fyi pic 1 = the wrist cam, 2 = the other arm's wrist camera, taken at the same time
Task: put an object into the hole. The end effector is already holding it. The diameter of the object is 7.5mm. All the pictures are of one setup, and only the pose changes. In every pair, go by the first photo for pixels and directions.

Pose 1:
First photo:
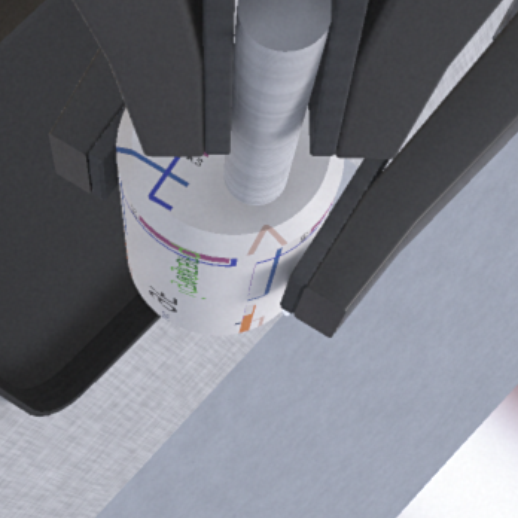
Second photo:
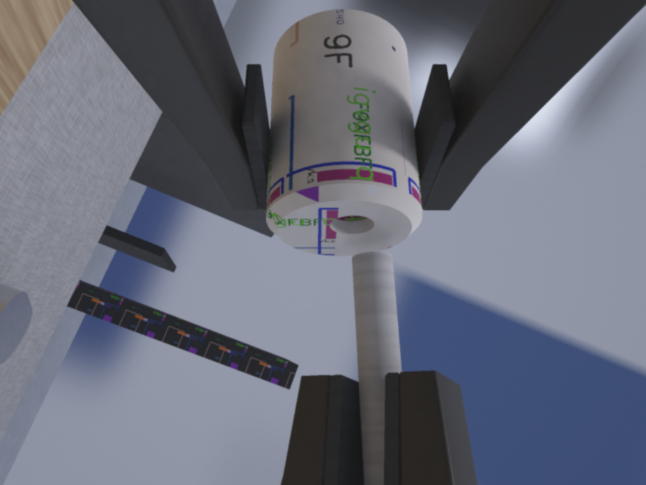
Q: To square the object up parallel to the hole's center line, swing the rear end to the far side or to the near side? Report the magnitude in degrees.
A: far side, 6°

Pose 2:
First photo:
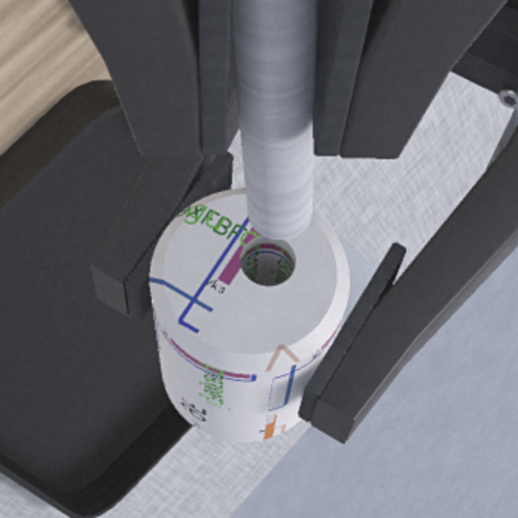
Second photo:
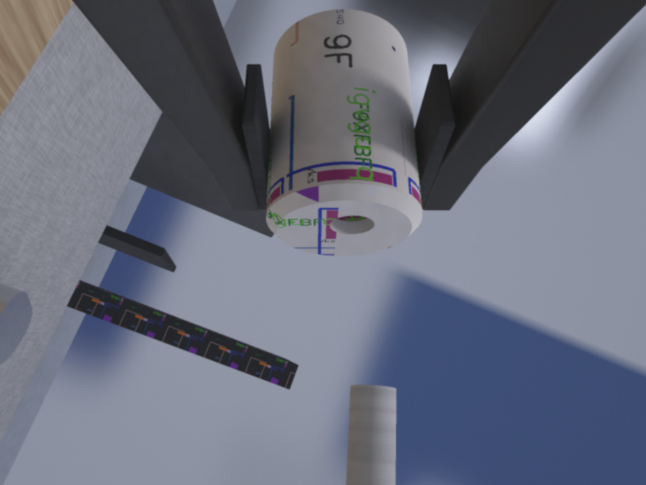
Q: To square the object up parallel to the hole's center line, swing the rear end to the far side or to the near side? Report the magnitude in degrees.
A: 0°
